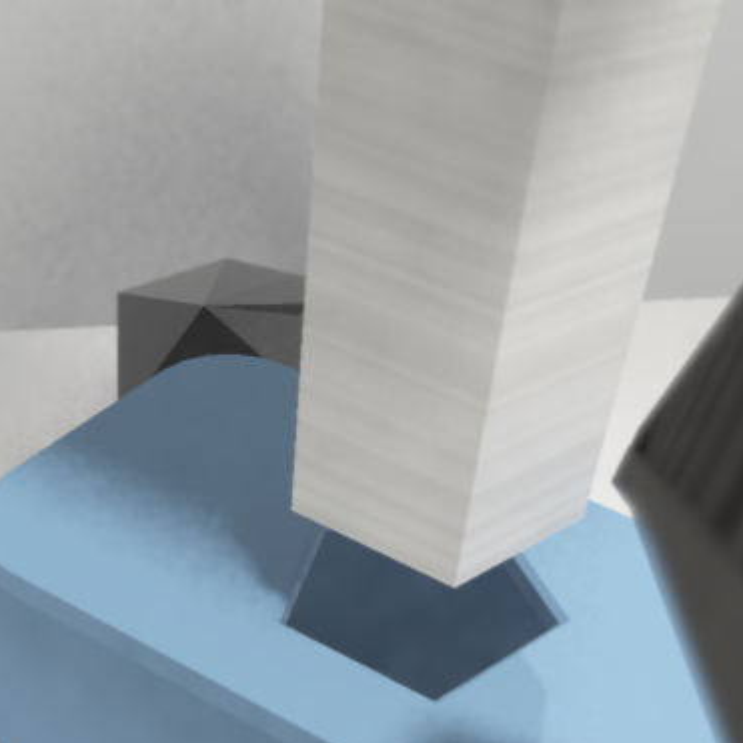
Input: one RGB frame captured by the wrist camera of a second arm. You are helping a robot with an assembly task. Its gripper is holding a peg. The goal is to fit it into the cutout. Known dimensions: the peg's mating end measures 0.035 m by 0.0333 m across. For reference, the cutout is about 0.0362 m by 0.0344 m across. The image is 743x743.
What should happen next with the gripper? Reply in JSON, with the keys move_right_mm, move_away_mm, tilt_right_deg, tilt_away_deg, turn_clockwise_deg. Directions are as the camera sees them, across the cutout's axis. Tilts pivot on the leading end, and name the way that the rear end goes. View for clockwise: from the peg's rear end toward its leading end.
{"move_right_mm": -0.1, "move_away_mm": 0.1, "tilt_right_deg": 0, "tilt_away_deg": 0, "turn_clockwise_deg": 0}
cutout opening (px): x=419, y=585
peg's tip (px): x=435, y=483
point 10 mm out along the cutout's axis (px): x=428, y=528
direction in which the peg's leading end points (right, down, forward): [-0.14, 0.75, 0.65]
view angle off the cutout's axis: 47°
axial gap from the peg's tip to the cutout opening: 17.3 mm
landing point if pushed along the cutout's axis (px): x=419, y=586
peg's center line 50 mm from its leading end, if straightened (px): x=500, y=72
